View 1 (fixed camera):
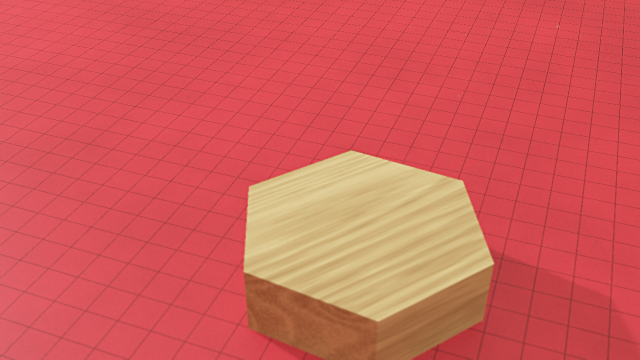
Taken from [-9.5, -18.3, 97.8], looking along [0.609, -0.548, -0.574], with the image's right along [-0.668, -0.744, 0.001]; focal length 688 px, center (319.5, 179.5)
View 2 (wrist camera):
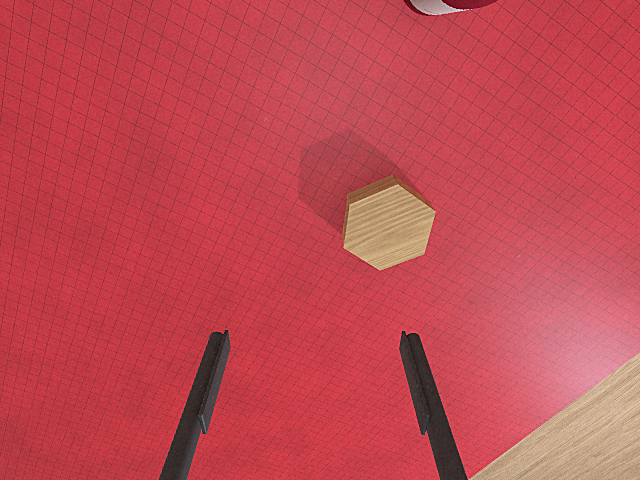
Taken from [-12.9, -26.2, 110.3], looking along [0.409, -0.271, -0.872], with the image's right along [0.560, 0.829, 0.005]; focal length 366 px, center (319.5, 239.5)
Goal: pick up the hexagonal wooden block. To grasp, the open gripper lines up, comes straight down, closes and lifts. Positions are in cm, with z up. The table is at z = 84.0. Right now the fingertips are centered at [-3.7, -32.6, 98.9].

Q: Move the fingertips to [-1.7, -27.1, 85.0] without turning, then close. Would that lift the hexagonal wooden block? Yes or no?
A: No

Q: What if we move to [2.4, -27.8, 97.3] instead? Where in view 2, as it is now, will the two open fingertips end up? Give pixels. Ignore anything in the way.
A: [393, 350] and [539, 351]

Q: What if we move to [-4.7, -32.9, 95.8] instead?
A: [224, 281] and [372, 283]
